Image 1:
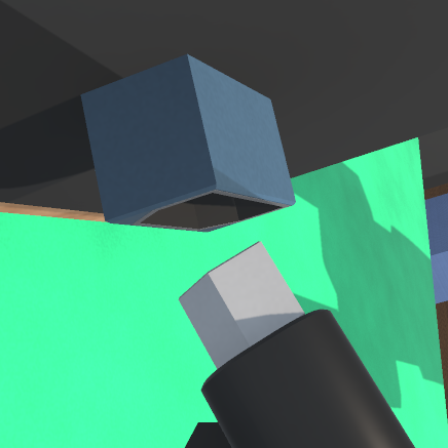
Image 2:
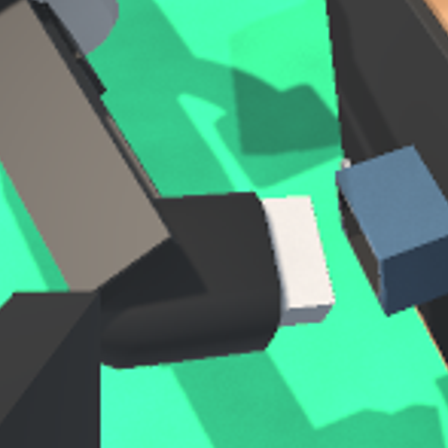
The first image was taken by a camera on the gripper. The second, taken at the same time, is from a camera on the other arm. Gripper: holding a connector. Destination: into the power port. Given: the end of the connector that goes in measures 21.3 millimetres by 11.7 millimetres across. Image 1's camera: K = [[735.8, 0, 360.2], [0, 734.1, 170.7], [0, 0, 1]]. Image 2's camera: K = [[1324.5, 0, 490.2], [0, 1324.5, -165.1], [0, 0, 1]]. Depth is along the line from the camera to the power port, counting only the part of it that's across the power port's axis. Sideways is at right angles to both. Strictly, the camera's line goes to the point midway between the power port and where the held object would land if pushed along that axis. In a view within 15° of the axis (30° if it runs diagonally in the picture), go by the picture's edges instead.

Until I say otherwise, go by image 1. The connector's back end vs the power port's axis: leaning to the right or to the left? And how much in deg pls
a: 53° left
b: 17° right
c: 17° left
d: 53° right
b
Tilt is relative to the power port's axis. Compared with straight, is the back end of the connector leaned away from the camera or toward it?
Toward the camera
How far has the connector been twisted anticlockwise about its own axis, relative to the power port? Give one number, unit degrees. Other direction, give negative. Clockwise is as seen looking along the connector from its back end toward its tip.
-20
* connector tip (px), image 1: [231, 283]
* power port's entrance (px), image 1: [211, 213]
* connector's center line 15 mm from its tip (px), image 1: [291, 385]
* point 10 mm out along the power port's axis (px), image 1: [227, 288]
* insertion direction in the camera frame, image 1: [-0.25, -0.95, 0.20]
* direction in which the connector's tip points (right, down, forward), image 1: [-0.54, -0.80, 0.28]
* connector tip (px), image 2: [313, 263]
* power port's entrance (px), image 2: [359, 243]
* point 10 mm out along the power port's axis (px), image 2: [308, 262]
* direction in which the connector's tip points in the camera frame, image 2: [0.87, 0.07, 0.49]
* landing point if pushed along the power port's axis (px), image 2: [360, 246]
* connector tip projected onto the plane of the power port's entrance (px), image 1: [215, 213]
